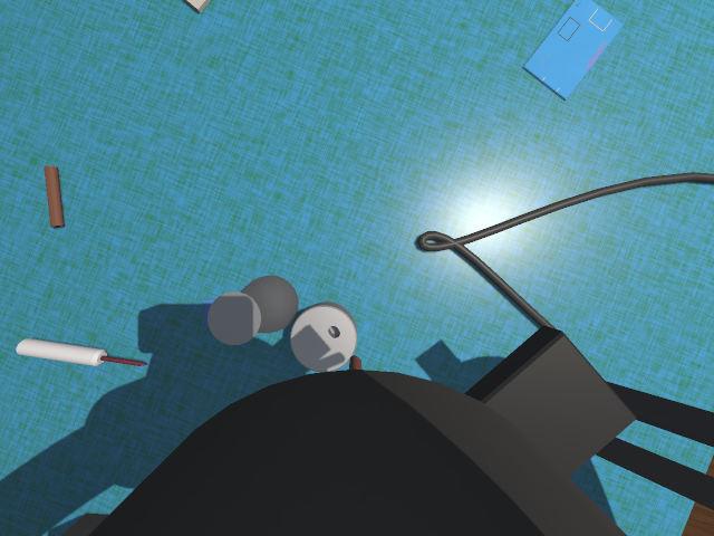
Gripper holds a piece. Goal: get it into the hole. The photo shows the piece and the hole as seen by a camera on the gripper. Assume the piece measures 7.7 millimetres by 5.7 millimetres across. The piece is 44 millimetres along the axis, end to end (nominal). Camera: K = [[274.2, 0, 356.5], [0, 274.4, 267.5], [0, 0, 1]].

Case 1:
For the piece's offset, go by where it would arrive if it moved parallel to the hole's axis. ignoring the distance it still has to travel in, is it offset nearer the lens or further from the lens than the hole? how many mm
further from the lens, 10.2 mm
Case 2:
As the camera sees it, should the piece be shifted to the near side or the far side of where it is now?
the near side
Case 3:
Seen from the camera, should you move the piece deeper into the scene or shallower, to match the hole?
Shallower
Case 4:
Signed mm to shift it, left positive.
16.4 mm
